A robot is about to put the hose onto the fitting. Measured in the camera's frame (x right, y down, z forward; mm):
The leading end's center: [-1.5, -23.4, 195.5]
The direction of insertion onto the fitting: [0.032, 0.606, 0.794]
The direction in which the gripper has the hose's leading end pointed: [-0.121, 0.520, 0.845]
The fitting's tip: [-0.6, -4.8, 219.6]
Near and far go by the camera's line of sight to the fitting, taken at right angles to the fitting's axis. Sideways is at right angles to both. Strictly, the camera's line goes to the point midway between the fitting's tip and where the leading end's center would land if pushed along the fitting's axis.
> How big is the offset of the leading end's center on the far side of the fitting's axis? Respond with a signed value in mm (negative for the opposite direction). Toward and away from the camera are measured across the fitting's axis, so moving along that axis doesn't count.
0

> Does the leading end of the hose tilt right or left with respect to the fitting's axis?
left

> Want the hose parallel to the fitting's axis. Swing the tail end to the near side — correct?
no
